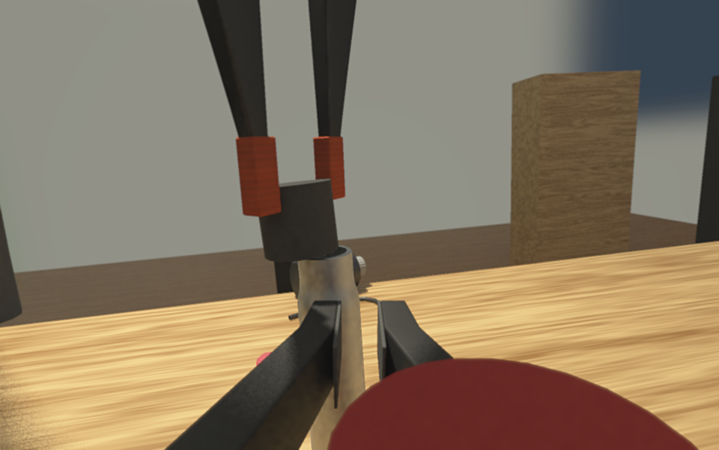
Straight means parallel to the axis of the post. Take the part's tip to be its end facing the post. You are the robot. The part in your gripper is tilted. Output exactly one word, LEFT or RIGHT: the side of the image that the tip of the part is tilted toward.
RIGHT
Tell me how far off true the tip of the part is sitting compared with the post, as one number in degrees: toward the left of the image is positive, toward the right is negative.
-2°
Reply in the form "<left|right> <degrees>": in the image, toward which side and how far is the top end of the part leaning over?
left 2
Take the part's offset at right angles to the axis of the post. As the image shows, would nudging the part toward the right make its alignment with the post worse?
No
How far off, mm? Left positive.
7.5 mm
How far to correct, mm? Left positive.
-7.5 mm
